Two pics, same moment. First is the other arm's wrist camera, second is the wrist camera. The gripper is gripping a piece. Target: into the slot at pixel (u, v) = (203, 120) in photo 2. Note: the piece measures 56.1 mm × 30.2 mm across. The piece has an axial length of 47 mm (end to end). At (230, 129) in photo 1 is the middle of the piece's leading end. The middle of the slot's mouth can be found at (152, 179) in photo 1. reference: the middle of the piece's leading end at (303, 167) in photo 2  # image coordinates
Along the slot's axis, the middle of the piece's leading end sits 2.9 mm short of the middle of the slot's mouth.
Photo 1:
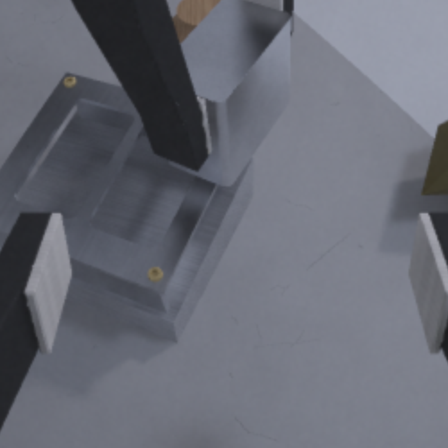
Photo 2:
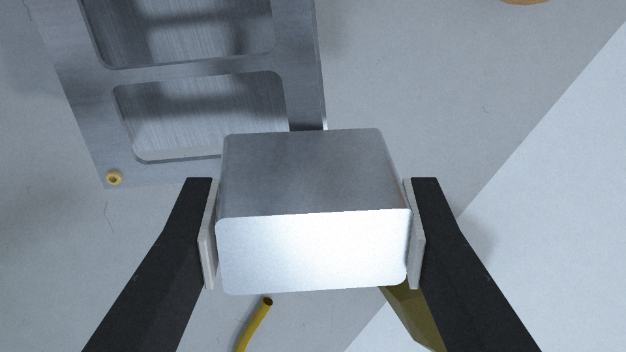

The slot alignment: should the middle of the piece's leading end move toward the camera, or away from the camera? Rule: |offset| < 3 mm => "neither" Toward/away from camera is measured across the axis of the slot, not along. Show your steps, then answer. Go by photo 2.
Photo 2: leading end at (303, 167), slot at (203, 120)
Photo 1: leading end at (230, 129), slot at (152, 179)
Let g be the gap along the axis, d the offset away from photo 2's camera, and s the offset to the right in photo 2
s ≈ 37.4 mm
In photo 2 it looks 4.6 mm out along the axis: 0.52 g + 0.84 d - 0.16 s = 4.6
In photo 1 it looks 11.2 mm out along the axis: 0.58 g - 0.68 d + 0.45 s = 11.2
Solving: g = 2.9 mm, d = 10.8 mm
So: Toward
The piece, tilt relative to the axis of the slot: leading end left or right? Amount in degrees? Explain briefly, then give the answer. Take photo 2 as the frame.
Leading end at (303, 167)
30 mm back along its center line: (310, 218)
If it were straight, that would be at (302, 220)
The difference has a component of 7.5 px right
At about 3.13 px/mm, that's 7.5 / 3.13 = 2.4 mm
Its tail end leans asin(2.4 / 30) = 5° that way, so its leading end points left
So: Left, 5°
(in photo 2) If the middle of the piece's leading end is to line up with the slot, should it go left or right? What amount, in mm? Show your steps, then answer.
Leading end at (303, 167), slot at (203, 120)
Gap along the axis ≈ 2.9 mm
Pushed straight in, it lands at (303, 162)
Its miss has a component of 105.3 px right
Scale that way ≈ 2.81 px/mm
Offset = 105.3 / 2.81 = 37.5 mm
So: Left, 37.5 mm
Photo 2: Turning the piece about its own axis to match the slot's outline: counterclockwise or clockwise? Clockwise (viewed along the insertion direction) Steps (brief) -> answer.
Across its leading end, its midline runs from (225, 170) to (379, 163)
Matched to the slot, that would run from (226, 177) to (380, 156)
So it's rolled about 6° clockwise
So: Counterclockwise
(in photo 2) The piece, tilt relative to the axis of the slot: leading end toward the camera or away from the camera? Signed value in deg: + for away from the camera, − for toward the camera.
2
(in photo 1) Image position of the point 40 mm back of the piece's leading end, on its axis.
(225, 57)
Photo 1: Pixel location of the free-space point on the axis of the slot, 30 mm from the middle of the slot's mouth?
(139, 135)
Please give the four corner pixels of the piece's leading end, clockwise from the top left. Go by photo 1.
(231, 77), (292, 98), (229, 189), (164, 163)
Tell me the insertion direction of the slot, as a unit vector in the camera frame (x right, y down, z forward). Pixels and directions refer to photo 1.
[0.06, 0.51, 0.86]
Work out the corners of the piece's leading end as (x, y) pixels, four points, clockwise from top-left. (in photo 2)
(221, 134), (383, 127), (377, 196), (229, 204)
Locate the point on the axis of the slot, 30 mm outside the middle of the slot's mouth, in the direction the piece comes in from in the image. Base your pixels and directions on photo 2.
(187, 169)
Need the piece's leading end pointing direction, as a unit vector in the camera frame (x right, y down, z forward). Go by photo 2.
[-0.09, -0.56, 0.82]
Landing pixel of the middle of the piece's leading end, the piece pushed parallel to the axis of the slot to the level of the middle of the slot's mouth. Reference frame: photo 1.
(231, 133)
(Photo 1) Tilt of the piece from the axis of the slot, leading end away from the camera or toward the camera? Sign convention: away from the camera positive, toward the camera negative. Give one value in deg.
-5
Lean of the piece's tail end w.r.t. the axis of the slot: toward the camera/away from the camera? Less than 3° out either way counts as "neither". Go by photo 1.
Away
